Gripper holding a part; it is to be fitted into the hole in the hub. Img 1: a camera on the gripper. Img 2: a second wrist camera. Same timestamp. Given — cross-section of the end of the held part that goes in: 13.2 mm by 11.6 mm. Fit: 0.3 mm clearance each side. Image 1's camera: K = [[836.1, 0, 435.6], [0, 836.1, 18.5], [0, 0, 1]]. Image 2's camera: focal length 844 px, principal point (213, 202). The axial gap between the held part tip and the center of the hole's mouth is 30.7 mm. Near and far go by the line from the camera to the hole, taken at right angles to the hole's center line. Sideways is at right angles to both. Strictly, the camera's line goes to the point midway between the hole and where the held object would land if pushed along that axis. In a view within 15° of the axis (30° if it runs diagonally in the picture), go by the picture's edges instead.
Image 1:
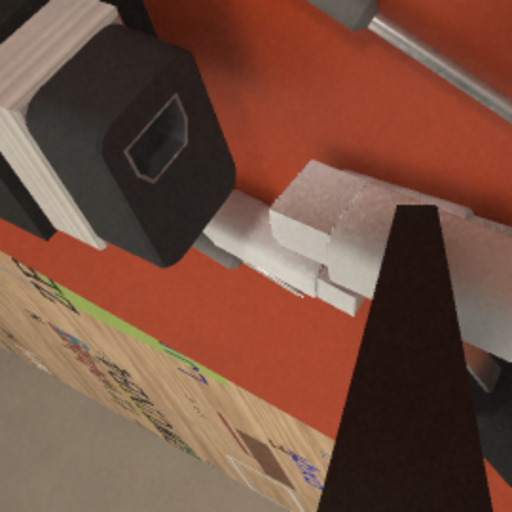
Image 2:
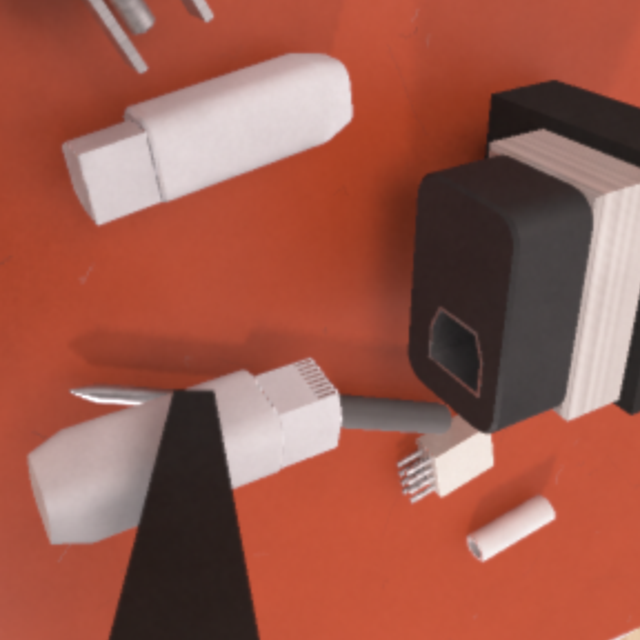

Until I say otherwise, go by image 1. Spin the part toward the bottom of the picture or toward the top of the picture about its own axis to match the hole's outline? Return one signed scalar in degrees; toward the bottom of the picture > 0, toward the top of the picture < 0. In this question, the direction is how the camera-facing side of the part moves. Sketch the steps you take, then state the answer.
Across its tip, its midline runs from (270, 231) to (312, 181)
Matched to the hole, that would run from (271, 235) to (311, 177)
So it's rolled about 11° toward the top of the picture
Answer: +11

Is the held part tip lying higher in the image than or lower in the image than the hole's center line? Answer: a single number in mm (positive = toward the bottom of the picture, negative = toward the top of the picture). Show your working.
Tip at (292, 205), hole at (161, 142)
Gap along the axis ≈ 30.7 mm
Pushed straight in, it lands at (158, 148)
Its miss has a component of 6.7 px toward the bottom of the picture
Scale that way ≈ 5.39 px/mm
Offset = 6.7 / 5.39 = 1.2 mm
Answer: +1.2
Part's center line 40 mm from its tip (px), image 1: (497, 292)
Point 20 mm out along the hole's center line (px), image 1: (246, 178)
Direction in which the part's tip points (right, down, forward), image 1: [-0.90, -0.28, 0.34]
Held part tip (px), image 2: (322, 397)
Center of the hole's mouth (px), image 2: (455, 348)
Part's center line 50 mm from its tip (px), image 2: (49, 495)
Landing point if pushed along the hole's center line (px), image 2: (459, 348)
